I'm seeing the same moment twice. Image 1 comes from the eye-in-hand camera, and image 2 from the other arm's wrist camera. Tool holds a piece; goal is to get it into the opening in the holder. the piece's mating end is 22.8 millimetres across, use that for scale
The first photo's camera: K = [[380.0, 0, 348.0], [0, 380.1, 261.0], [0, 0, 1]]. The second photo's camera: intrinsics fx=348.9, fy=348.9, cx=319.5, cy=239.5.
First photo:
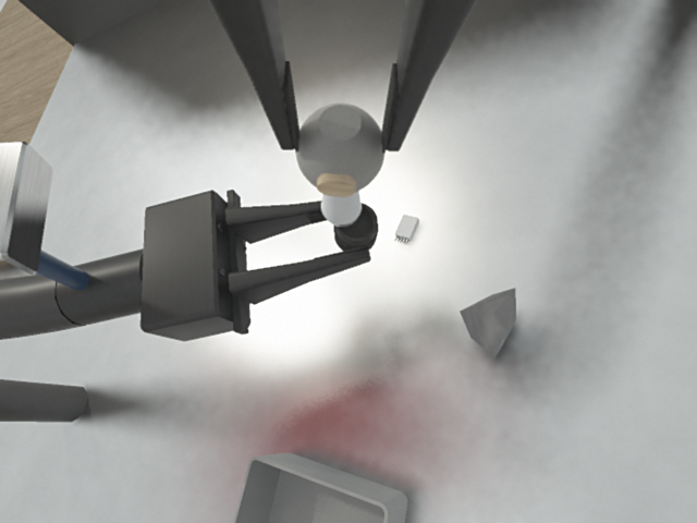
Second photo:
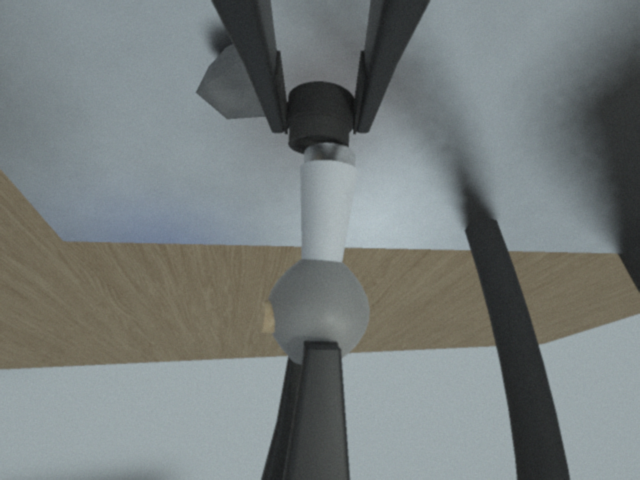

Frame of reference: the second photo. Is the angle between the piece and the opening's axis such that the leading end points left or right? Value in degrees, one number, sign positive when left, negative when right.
-1
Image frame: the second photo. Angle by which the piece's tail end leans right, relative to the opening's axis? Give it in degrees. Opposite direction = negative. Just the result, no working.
-1
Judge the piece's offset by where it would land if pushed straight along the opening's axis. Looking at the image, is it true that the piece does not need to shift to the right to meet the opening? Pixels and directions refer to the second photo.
Yes
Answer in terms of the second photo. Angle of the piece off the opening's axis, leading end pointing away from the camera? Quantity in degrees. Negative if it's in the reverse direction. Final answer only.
1
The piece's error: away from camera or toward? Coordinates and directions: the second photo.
Toward the camera.
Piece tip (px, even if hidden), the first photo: [341, 211]
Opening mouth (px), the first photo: [357, 221]
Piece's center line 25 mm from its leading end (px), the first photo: [341, 193]
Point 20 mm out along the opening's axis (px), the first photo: [358, 207]
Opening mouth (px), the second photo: [318, 146]
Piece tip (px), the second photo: [330, 152]
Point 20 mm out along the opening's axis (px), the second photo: [316, 188]
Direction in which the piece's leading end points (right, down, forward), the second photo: [0.08, -0.99, 0.11]
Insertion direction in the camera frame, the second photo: [0.06, -0.99, 0.09]
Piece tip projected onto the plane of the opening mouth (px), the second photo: [331, 139]
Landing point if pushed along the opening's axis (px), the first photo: [341, 215]
